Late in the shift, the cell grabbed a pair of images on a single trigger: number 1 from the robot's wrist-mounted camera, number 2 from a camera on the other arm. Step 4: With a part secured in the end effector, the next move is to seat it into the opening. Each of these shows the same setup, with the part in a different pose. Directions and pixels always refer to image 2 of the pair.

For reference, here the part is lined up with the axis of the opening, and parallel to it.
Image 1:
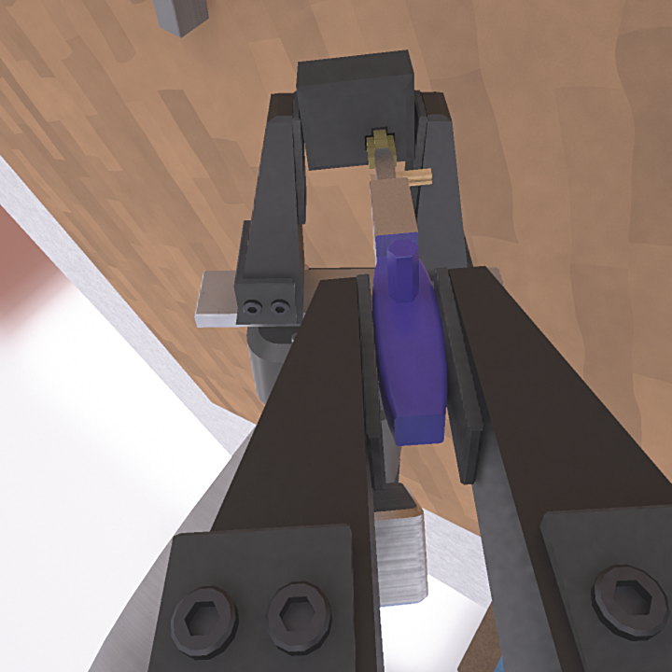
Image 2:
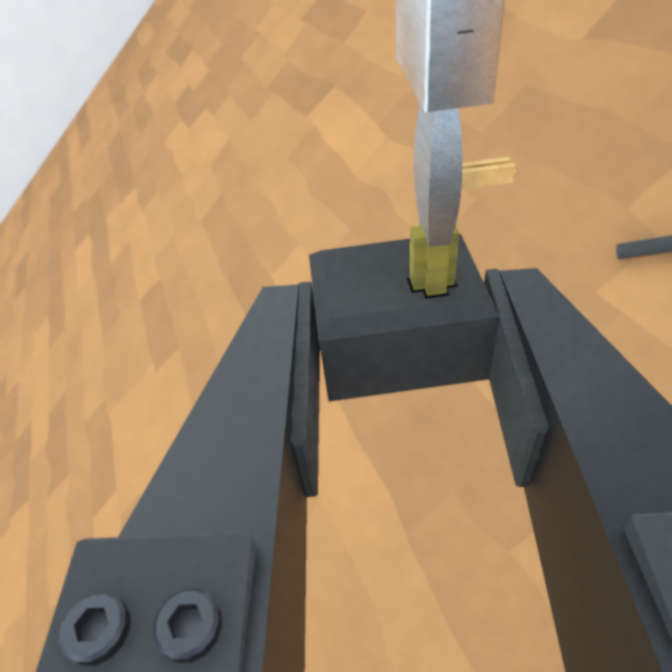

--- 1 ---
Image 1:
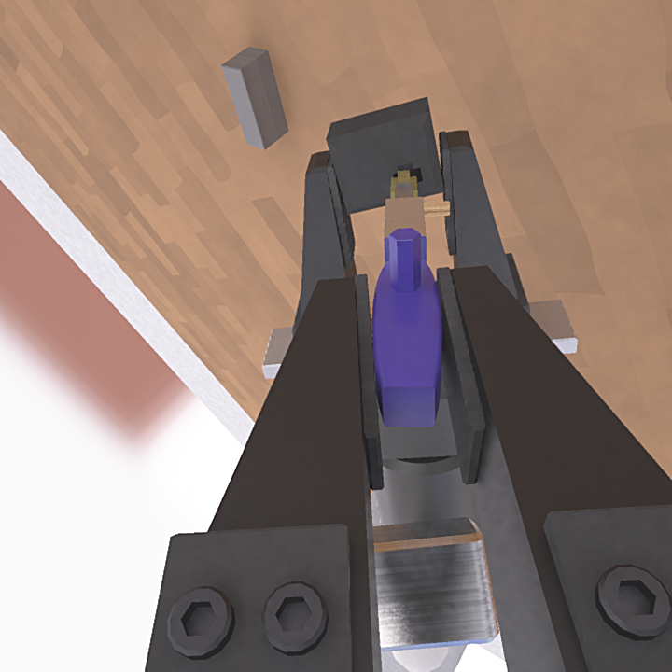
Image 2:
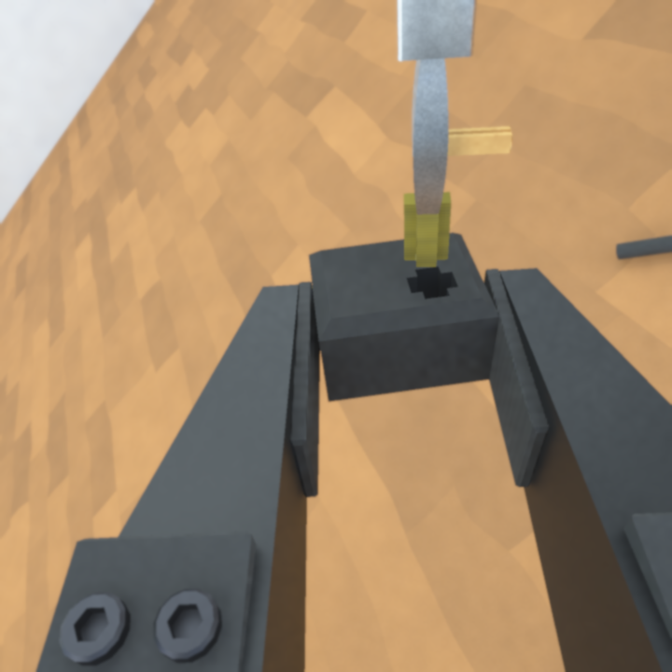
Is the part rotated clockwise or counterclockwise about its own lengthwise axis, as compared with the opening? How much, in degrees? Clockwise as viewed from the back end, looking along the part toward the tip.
Clockwise, 10.7 deg

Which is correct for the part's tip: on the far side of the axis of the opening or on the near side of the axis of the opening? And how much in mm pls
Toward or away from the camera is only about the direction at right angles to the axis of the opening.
Far side, 0.6 mm

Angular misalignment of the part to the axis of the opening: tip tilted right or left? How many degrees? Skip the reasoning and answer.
Right, 0.1 deg

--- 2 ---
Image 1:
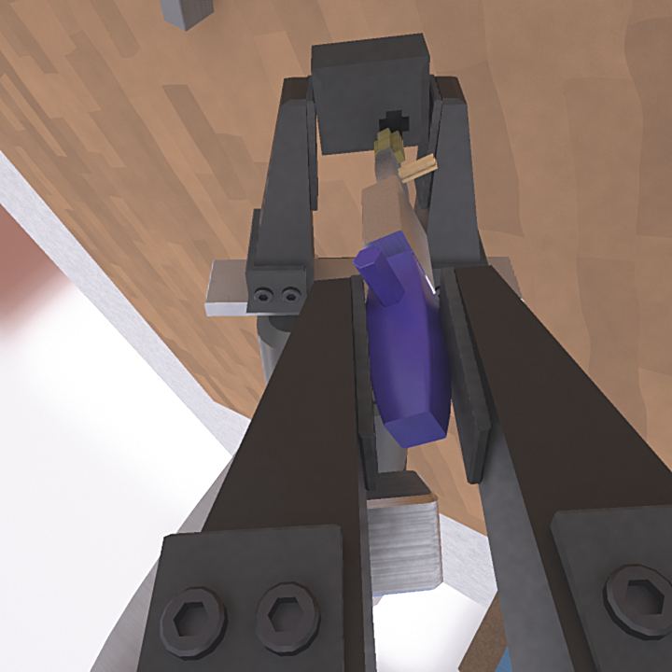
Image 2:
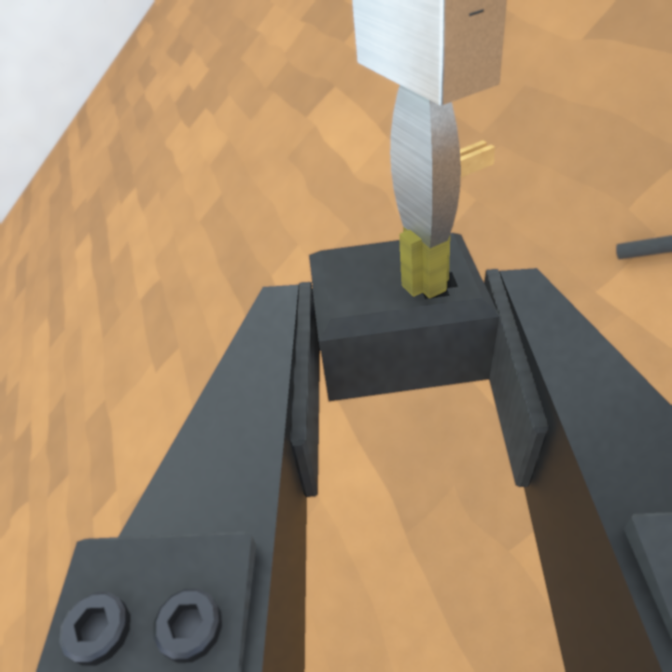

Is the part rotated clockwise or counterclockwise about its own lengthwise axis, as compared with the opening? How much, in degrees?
Counterclockwise, 22.3 deg

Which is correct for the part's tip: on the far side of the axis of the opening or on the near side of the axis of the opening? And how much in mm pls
Near side, 3.0 mm

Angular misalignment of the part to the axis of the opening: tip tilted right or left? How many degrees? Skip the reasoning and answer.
Right, 1.8 deg

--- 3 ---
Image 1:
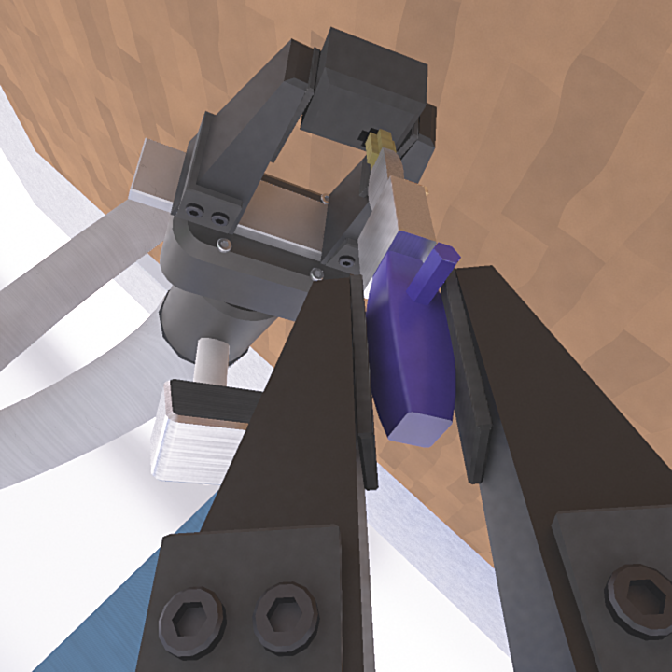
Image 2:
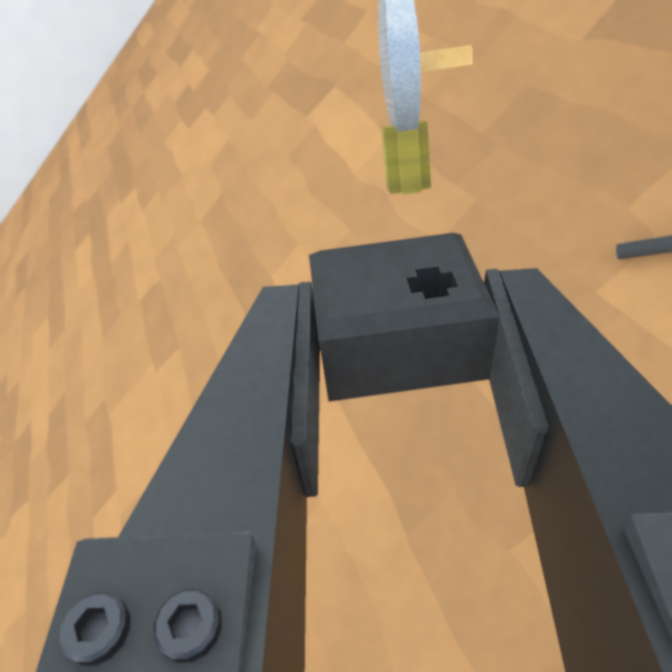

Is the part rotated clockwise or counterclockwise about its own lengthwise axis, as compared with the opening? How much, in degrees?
Clockwise, 0.7 deg

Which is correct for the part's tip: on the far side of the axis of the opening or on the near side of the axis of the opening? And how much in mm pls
Far side, 9.2 mm

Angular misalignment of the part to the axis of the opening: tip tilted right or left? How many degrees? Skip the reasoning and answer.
Right, 5.0 deg
